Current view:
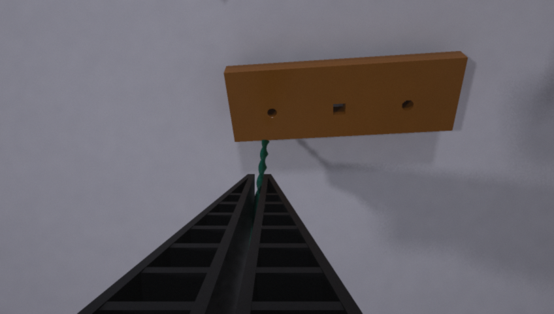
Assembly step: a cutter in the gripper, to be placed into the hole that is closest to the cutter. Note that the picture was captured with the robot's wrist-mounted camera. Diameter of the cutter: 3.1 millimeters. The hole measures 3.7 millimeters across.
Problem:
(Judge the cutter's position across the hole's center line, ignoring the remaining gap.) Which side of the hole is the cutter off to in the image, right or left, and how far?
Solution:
Left, 1.8 mm
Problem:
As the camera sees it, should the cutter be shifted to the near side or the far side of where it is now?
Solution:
the near side
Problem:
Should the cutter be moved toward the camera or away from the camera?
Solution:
toward the camera
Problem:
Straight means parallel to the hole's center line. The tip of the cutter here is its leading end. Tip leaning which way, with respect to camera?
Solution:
Toward the camera.
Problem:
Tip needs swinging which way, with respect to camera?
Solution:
Away from the camera.
